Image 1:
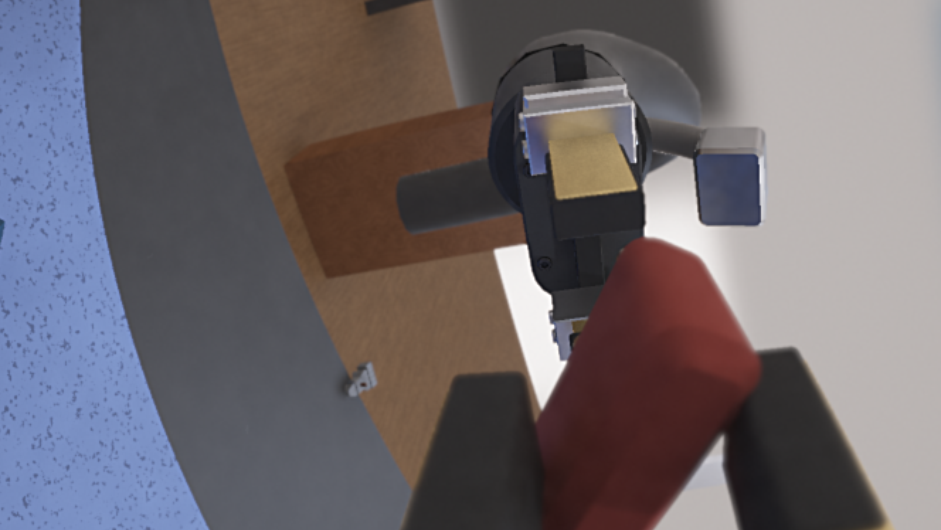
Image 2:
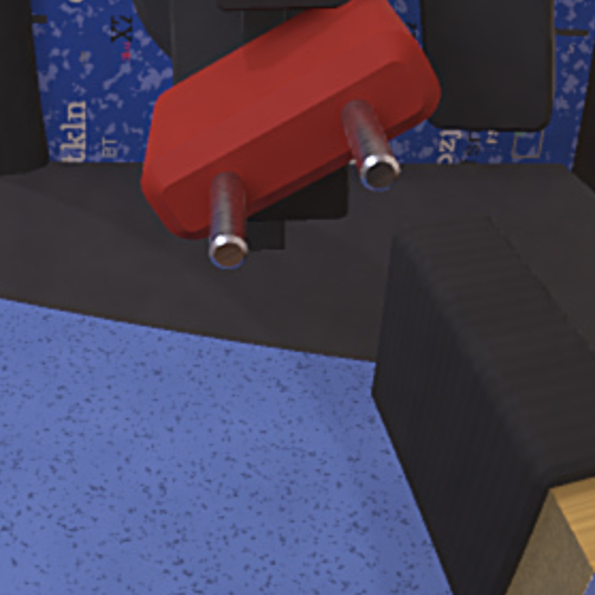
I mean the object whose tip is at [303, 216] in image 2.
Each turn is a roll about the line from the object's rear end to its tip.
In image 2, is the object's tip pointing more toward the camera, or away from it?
toward

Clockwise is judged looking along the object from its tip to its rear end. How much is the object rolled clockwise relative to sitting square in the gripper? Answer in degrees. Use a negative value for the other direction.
-30
